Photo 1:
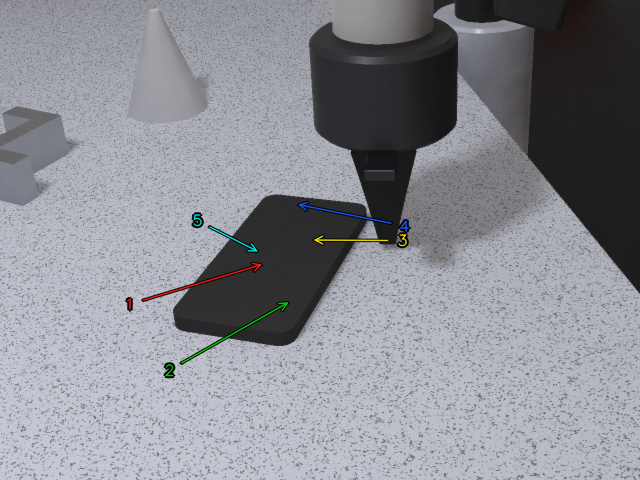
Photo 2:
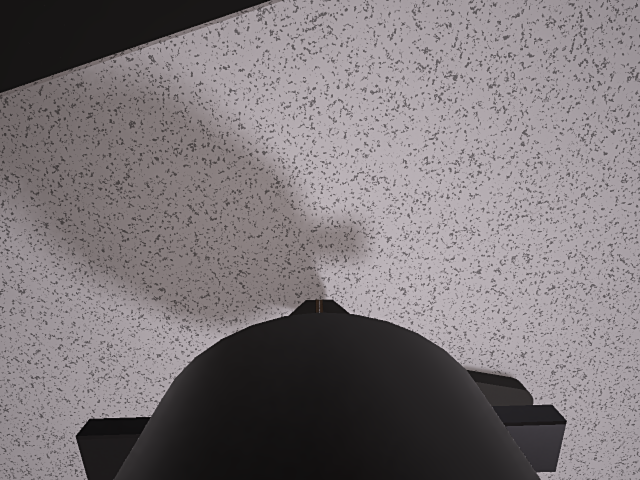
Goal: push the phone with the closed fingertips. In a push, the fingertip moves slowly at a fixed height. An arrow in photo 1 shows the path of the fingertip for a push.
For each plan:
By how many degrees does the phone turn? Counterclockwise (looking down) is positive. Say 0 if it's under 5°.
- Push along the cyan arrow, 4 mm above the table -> 0
